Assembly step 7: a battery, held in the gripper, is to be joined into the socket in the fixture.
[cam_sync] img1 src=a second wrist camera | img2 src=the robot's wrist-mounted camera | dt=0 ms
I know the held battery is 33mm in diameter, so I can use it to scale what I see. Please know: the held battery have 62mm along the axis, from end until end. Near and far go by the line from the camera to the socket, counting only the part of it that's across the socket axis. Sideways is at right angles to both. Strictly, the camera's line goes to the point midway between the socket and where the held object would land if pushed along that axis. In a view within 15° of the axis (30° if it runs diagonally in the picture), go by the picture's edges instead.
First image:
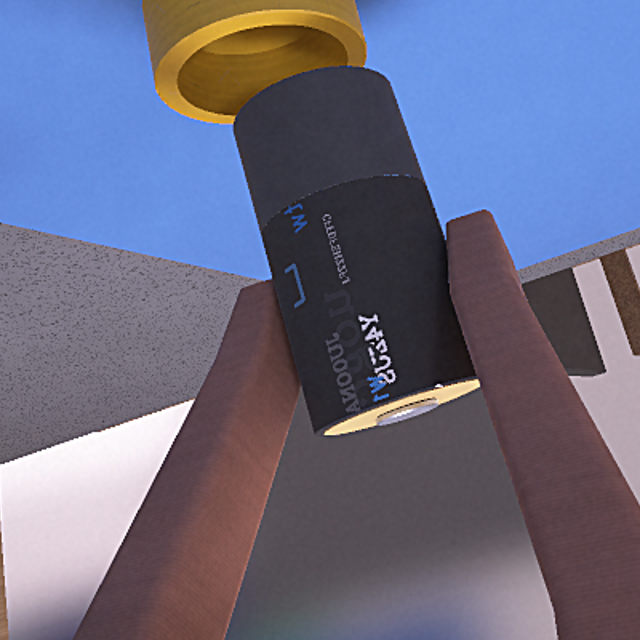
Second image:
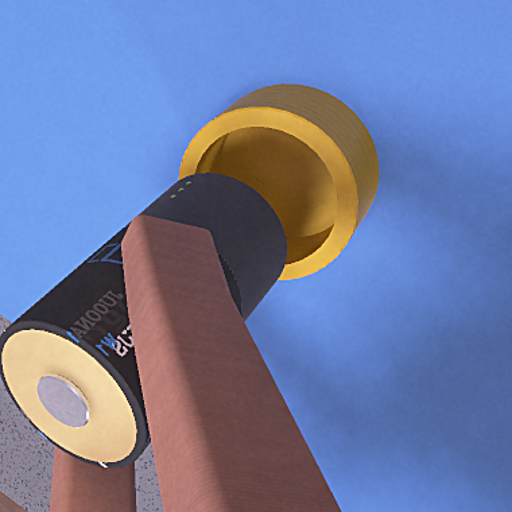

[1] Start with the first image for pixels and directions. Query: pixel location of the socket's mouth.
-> [264, 74]

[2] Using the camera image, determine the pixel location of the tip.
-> [313, 110]

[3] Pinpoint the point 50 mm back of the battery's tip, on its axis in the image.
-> [387, 348]

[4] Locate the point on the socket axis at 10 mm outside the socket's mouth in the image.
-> [273, 116]

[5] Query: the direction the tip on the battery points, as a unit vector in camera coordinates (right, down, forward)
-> [-0.30, -0.89, 0.34]

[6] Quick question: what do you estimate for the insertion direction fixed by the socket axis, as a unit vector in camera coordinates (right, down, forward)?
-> [-0.24, -0.91, 0.34]

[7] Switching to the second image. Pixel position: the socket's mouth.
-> [260, 199]

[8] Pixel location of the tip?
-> [219, 237]

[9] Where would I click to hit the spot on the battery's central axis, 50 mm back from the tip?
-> [100, 362]

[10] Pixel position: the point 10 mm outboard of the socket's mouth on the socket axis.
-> [244, 217]

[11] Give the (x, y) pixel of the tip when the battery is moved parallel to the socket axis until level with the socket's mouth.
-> [238, 218]

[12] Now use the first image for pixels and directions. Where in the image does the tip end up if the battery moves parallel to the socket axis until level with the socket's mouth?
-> [302, 64]

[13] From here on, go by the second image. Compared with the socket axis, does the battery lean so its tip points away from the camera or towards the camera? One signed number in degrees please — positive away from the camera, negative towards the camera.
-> -4

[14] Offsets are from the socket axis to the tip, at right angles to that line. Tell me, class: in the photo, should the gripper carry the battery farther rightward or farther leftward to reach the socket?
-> It should carry it farther rightward.

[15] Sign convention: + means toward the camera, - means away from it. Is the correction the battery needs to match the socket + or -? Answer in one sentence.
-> The correction is +.

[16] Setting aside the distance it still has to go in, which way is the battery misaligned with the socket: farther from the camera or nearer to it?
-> Farther

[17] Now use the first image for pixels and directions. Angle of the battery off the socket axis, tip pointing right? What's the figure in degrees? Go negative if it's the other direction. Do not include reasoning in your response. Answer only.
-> -3
